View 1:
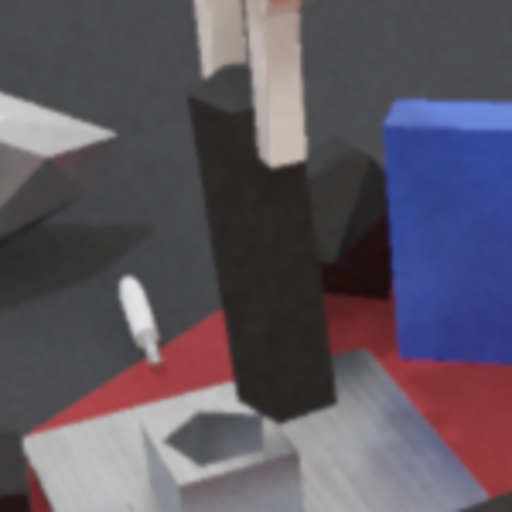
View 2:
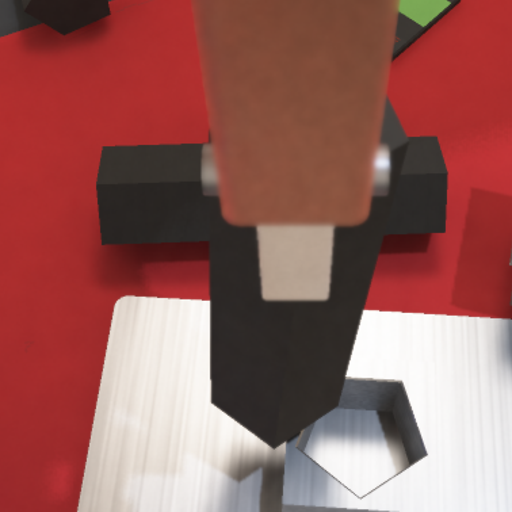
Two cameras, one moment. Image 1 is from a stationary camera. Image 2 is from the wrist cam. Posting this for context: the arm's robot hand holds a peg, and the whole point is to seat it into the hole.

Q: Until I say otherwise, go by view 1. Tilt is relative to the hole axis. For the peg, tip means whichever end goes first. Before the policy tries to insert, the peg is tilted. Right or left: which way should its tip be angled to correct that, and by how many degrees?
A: Left, 2 degrees
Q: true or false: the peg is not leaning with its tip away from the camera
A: false
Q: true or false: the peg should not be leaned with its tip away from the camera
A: true
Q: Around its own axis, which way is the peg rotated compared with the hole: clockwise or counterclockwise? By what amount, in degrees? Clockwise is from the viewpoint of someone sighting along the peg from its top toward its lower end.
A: Counterclockwise, 3 degrees
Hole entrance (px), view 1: (218, 435)
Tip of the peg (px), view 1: (290, 393)
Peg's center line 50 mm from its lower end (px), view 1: (267, 235)
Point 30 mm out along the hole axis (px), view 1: (206, 341)
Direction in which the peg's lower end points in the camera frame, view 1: [0.09, 0.82, 0.56]
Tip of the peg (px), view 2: (274, 385)
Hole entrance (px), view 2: (361, 430)
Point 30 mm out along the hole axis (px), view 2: (373, 378)
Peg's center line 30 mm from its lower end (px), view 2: (282, 321)
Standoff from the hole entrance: 10.5 mm
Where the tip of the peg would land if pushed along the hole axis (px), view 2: (274, 402)
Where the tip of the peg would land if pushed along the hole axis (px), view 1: (294, 425)
